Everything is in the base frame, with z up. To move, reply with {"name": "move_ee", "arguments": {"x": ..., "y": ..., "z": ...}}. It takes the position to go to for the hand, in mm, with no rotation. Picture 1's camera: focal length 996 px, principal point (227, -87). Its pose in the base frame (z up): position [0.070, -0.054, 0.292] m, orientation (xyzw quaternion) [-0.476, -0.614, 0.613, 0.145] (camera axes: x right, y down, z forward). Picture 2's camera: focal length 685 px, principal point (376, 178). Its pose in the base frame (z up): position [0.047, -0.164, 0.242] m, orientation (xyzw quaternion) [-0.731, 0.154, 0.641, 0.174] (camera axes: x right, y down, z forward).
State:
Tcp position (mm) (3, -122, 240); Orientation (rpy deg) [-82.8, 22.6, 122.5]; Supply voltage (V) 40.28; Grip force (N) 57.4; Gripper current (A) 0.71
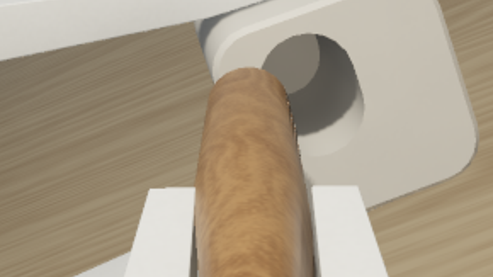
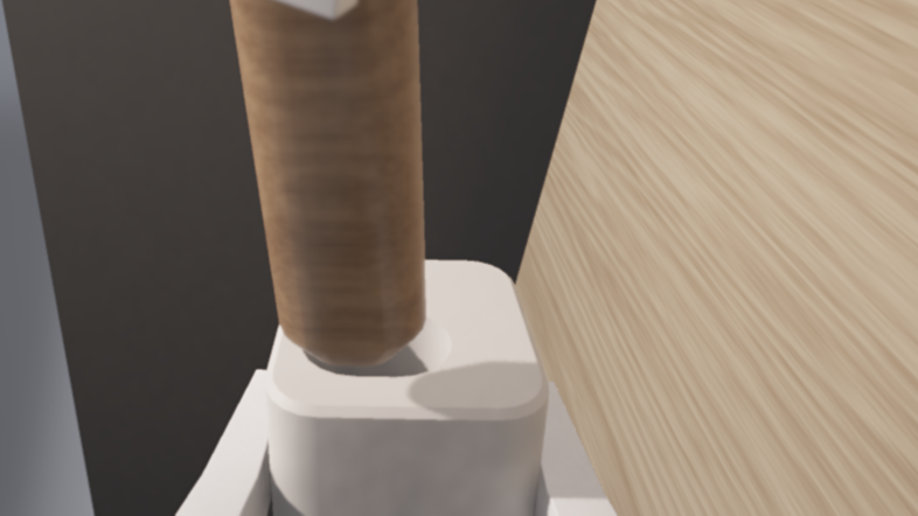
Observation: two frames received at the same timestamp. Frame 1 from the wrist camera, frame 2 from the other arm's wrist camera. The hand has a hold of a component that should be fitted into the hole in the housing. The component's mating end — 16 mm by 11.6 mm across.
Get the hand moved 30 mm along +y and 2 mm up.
{"name": "move_ee", "arguments": {"x": 3, "y": -92, "z": 242}}
